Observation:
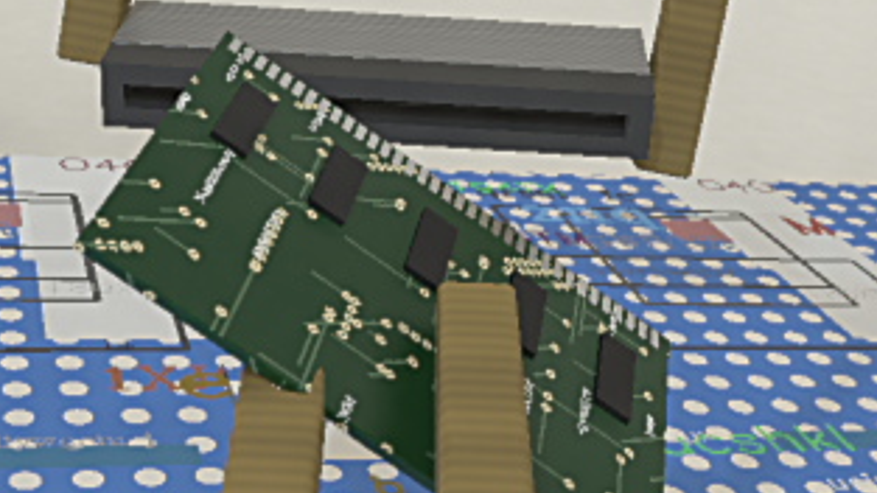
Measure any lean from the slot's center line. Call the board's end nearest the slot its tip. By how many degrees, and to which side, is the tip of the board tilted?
7.1° to the right
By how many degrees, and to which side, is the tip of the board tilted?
7.1° to the right
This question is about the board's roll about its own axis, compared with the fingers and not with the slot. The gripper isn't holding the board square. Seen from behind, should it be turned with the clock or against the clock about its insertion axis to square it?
It should be turned against the clock.
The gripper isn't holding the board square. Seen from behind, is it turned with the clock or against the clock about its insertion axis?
It's turned with the clock.
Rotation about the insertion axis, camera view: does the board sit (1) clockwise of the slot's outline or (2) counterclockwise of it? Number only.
1
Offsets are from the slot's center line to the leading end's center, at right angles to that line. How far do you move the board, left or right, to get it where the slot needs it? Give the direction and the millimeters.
11.4 mm left
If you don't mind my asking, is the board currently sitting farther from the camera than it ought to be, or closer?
closer
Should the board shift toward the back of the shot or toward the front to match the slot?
Toward the back
